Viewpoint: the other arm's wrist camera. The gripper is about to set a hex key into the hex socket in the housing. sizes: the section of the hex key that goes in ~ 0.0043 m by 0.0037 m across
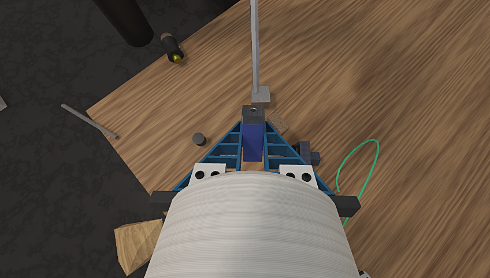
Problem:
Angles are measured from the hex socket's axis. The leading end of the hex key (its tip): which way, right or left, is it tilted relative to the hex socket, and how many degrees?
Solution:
Right, 2°

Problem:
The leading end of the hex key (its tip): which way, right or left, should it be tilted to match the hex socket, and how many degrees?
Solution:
Left, 2°

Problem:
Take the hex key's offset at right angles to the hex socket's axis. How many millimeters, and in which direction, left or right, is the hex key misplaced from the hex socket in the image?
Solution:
2 mm, right

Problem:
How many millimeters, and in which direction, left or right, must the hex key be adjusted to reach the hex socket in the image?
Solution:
2 mm, left

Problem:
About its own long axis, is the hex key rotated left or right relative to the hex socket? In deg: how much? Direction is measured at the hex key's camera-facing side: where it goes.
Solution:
Can't tell exactly from this view: somewhere between 7° left and 61° right. A closer look or another angle would help.

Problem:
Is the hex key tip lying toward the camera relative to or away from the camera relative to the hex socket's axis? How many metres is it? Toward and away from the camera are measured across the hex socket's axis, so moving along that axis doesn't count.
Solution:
away, 0.005 m

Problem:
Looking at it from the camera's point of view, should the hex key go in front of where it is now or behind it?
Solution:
front
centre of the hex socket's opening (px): [253, 109]
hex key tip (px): [256, 92]
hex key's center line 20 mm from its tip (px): [255, 58]
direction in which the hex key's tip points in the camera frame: [0.06, 0.80, 0.60]
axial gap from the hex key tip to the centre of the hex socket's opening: 0.009 m
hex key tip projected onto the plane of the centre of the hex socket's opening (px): [255, 106]
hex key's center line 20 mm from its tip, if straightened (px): [256, 58]
